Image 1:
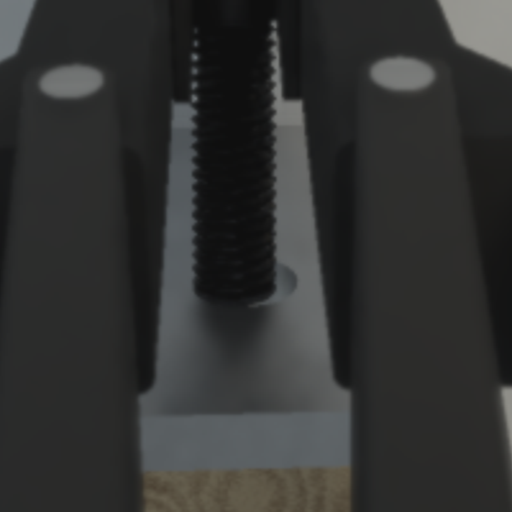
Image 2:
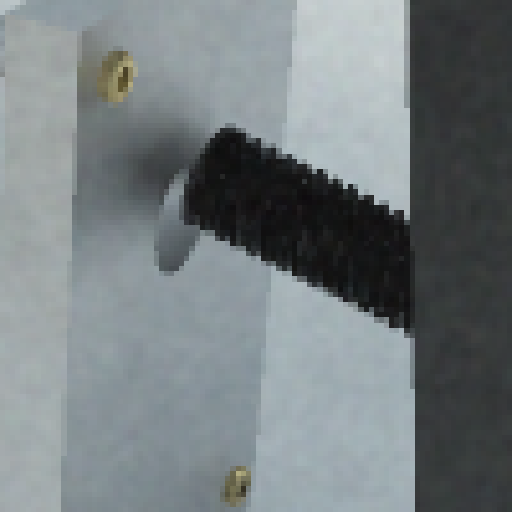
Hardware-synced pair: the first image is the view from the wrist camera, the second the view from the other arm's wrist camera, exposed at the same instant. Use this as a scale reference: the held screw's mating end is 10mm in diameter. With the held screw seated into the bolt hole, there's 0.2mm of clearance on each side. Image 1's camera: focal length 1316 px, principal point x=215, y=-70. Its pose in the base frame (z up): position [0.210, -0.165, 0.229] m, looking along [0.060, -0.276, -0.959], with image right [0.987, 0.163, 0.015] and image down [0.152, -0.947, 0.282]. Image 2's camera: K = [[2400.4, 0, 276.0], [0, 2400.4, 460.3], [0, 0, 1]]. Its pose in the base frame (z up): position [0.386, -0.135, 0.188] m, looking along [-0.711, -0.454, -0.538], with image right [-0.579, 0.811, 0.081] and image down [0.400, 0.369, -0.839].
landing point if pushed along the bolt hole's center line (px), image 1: x=234, y=299
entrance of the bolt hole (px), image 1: x=253, y=281
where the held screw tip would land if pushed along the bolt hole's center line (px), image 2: x=196, y=169
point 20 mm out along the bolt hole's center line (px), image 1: x=251, y=127
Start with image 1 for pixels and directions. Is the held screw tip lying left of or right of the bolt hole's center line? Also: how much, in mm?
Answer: left, 2.3 mm
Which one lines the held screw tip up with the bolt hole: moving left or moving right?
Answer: right
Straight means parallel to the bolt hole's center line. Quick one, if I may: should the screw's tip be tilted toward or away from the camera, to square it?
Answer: Away
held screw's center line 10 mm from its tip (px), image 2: x=303, y=221
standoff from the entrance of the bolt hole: 1.1 mm
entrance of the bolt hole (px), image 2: x=181, y=218
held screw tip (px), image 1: x=234, y=291
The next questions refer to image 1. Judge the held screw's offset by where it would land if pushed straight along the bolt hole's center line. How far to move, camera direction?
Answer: 3.9 mm away from the camera.
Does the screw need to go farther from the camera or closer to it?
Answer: Farther from the camera, by 3.9 mm.
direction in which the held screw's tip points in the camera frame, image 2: [-0.86, -0.46, 0.22]
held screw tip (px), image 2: x=207, y=172
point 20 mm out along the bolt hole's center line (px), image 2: x=386, y=278
